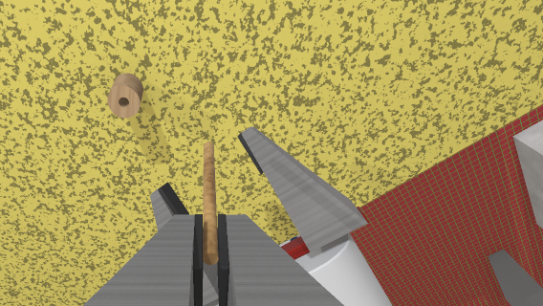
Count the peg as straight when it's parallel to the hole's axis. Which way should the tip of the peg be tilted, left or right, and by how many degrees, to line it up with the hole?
Left, 3 degrees

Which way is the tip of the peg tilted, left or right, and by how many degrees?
Right, 3 degrees

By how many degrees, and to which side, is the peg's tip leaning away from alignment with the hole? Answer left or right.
3 degrees, right

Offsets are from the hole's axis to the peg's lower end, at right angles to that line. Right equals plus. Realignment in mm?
-41.7 mm

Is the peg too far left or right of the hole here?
right

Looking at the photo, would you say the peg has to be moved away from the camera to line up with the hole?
Yes

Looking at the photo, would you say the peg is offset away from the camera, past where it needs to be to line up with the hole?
No
